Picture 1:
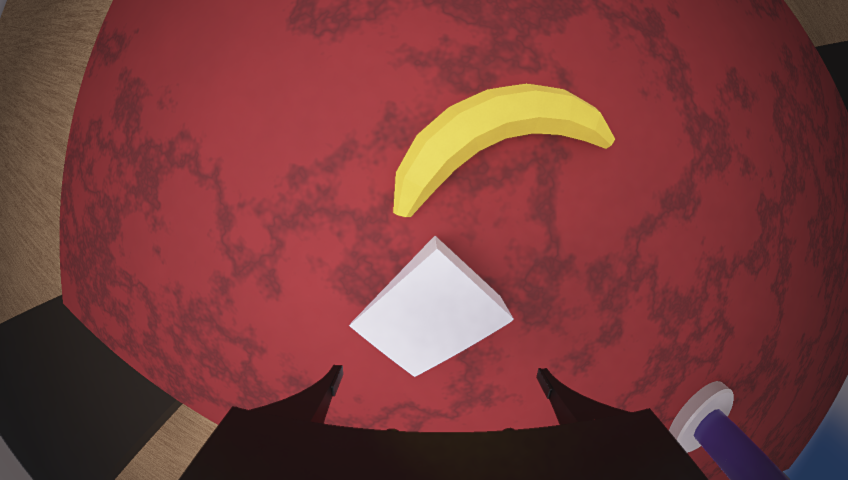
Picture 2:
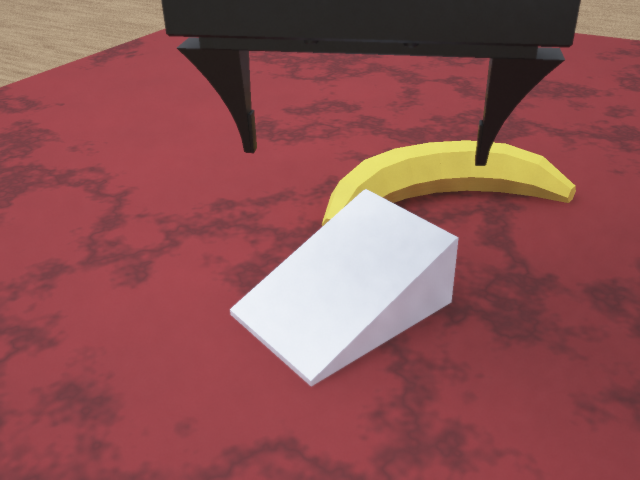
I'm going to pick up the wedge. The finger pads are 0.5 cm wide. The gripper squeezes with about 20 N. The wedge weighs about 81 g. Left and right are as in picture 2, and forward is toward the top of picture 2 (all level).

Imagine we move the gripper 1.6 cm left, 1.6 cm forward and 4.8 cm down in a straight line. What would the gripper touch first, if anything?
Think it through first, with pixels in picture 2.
Path of the gripper's tip: (362, 156) to (324, 239)
Height above the table: 7.4 cm to 2.6 cm
After 4.4 cm, a finger hits the wedge at (436, 231).
Answer: The wedge
